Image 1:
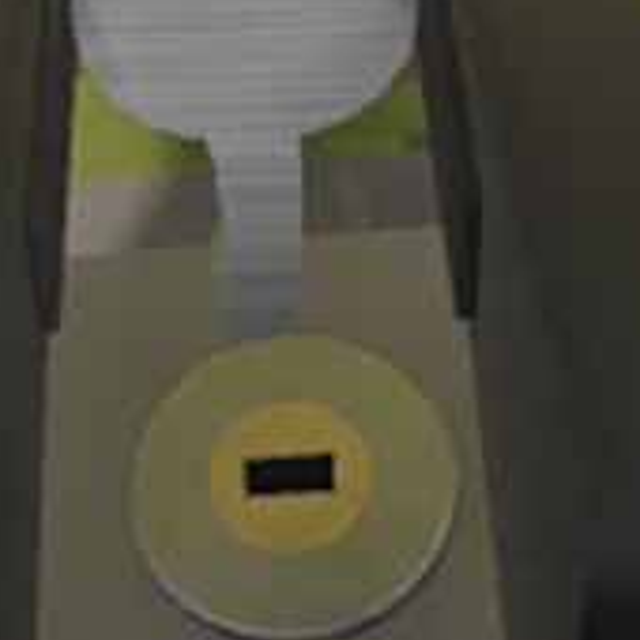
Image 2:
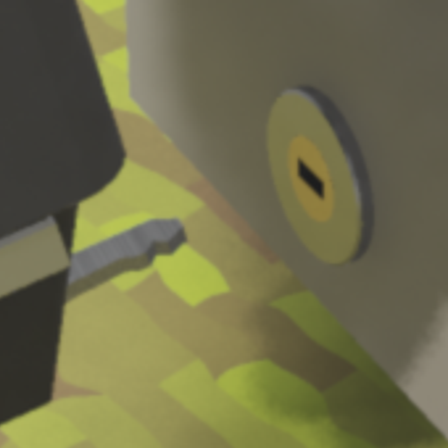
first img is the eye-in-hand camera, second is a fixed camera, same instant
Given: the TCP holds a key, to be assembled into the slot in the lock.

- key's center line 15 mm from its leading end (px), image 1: [250, 166]
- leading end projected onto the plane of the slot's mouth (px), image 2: [310, 188]
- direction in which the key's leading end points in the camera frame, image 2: [0.90, -0.40, 0.16]
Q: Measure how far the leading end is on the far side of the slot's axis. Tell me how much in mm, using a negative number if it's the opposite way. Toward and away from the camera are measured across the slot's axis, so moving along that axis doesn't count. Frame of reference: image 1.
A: 1.5
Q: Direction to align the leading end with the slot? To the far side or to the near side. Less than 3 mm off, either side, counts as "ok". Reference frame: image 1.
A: ok
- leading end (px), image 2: [183, 229]
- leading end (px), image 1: [256, 326]
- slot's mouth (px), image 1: [289, 475]
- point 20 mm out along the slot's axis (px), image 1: [256, 345]
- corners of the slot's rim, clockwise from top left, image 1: [243, 458], [334, 451], [336, 492], [244, 498]
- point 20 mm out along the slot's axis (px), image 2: [181, 220]
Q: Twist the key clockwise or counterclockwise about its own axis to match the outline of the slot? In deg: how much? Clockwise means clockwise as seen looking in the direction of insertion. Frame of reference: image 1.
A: 1 degree clockwise
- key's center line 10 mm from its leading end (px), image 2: [115, 259]
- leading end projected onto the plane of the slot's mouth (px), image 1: [288, 456]
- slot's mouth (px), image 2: [310, 179]
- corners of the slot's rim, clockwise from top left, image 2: [298, 156], [324, 181], [323, 201], [297, 176]
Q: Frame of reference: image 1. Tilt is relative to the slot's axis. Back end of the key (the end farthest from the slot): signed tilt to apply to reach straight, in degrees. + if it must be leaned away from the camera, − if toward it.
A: -12°
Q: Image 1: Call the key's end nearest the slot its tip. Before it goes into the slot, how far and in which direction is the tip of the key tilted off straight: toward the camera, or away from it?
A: 12° toward the camera
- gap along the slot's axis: 19.8 mm
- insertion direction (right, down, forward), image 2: [0.88, -0.28, 0.37]
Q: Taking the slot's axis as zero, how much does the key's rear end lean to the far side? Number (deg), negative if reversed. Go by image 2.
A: 13
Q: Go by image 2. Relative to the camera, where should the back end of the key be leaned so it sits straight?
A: Toward the camera
